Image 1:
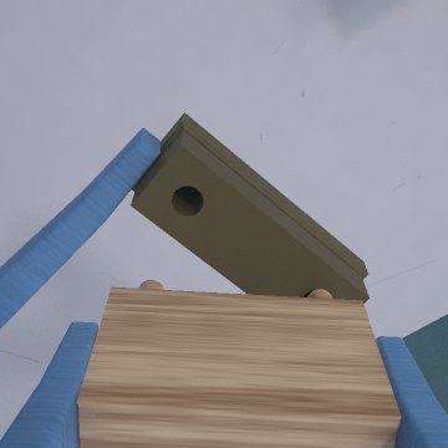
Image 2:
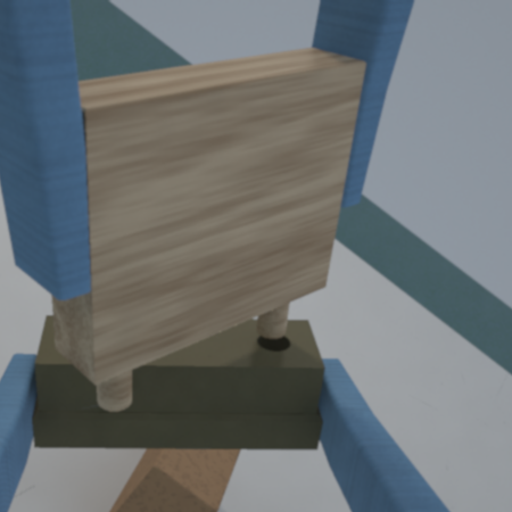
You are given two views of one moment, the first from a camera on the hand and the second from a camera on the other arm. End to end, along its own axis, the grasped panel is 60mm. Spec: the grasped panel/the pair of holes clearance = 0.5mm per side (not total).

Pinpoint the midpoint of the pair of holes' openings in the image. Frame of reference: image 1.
(254, 253)
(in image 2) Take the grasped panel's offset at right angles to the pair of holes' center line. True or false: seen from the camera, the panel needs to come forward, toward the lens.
False
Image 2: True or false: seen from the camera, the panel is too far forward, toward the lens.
True
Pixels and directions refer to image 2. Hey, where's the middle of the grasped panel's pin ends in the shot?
(198, 364)
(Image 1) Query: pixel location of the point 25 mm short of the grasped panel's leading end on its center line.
(236, 344)
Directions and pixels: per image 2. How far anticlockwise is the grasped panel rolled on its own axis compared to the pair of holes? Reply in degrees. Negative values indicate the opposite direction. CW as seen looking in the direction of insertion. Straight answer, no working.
37
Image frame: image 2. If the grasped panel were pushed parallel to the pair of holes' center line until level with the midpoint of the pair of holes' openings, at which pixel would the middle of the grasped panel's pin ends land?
(198, 370)
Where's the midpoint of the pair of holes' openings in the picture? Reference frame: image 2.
(180, 340)
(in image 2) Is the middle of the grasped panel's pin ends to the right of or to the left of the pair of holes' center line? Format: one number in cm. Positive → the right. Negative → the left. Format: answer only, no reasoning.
0.44
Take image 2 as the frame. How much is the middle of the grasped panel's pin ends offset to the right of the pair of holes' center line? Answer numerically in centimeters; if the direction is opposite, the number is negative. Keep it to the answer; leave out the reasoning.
0.44
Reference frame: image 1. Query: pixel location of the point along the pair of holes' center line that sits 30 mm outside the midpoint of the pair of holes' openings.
(259, 309)
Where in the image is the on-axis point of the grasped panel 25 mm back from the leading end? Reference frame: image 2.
(205, 260)
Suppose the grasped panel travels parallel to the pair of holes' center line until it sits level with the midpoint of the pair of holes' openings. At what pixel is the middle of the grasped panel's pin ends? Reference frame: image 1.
(235, 292)
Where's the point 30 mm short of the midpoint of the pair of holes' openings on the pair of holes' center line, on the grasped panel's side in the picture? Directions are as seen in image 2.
(186, 219)
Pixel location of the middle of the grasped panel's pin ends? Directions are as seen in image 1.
(235, 295)
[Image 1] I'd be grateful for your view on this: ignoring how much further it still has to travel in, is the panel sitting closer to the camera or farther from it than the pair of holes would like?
farther
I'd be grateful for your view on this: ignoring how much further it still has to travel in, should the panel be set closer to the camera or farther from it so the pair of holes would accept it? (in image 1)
closer
